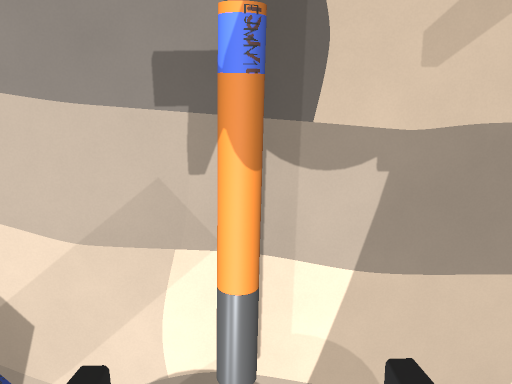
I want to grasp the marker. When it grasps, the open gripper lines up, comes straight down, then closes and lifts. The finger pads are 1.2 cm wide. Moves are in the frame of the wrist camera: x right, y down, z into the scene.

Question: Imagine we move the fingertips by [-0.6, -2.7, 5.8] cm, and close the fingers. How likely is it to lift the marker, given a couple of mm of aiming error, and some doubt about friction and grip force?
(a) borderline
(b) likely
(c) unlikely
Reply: c

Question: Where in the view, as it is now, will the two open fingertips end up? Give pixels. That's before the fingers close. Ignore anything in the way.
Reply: [149, 237] and [320, 234]
